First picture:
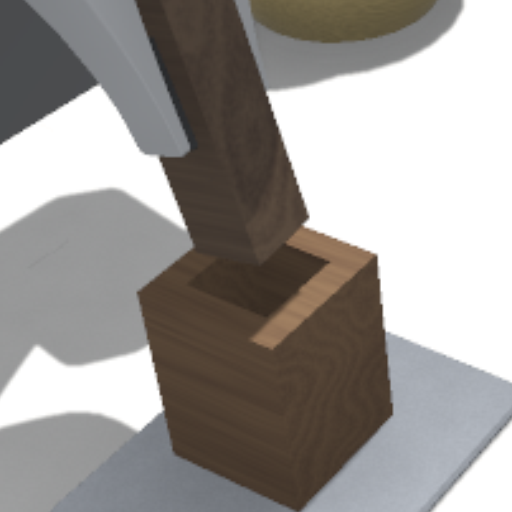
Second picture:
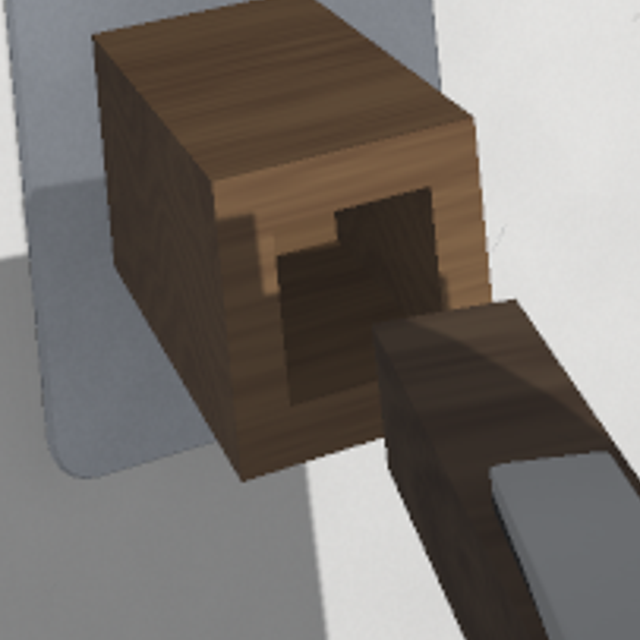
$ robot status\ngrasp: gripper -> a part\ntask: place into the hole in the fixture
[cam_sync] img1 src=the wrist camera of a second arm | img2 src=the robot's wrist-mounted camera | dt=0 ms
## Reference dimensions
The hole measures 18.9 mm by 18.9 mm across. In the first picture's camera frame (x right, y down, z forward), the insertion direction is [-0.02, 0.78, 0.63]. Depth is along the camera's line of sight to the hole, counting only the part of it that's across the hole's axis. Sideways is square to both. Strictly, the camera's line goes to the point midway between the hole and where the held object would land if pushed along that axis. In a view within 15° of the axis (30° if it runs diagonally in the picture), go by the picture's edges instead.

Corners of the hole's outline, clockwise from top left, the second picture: [272, 227], [430, 186], [447, 359], [290, 406]
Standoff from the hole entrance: 11 mm
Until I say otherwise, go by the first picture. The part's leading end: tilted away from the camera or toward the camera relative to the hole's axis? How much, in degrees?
Toward, 5 degrees
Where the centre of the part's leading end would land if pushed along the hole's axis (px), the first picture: [262, 286]
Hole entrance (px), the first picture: [258, 272]
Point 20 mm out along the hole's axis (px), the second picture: [467, 413]
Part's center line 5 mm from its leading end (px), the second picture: [469, 415]
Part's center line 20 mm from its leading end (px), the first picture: [219, 145]
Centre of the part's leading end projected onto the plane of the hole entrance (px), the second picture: [390, 313]
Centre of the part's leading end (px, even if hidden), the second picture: [449, 378]
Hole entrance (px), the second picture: [361, 294]
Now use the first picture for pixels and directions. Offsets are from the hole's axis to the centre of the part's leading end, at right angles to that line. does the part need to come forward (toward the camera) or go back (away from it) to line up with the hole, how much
back, 4 mm
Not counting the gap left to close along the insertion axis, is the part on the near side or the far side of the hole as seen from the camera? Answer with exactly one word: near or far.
near
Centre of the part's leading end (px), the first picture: [254, 238]
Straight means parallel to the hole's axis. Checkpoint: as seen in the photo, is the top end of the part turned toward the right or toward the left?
left
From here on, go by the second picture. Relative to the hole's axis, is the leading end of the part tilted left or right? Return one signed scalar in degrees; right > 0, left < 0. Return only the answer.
10
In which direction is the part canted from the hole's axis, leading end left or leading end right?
Right
